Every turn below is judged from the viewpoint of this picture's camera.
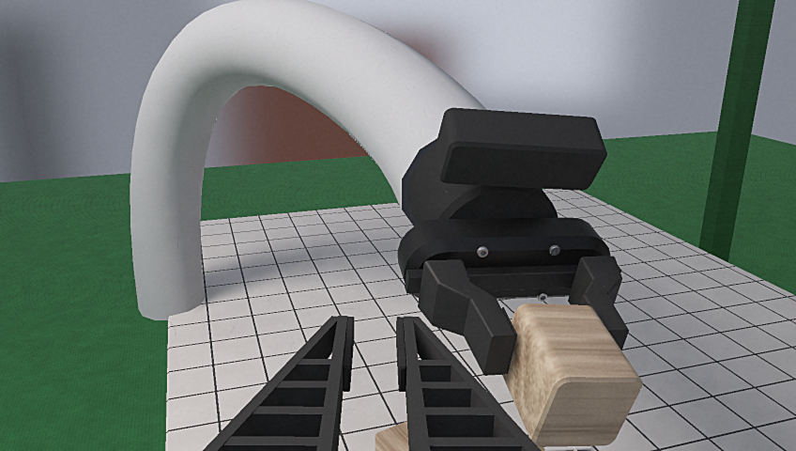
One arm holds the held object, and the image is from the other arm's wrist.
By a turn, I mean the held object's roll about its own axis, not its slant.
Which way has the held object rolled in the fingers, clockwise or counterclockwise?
Clockwise
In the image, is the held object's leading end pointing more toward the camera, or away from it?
Toward
